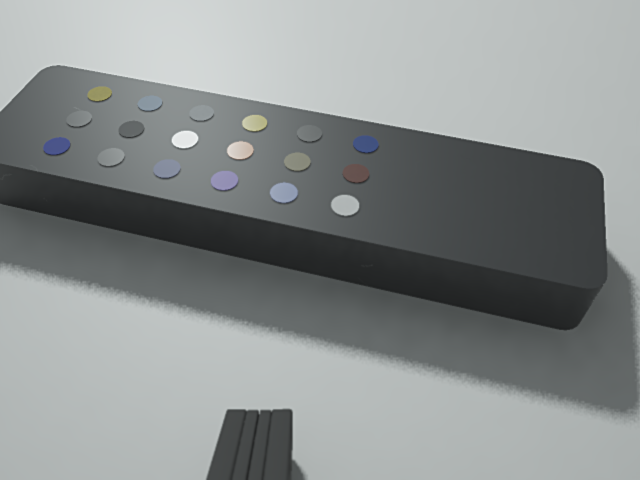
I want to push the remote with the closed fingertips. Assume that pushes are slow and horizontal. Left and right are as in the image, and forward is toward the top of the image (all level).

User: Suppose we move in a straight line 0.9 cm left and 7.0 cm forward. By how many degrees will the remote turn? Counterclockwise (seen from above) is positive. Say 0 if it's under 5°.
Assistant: -10

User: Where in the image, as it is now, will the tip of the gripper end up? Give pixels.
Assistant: (244, 192)
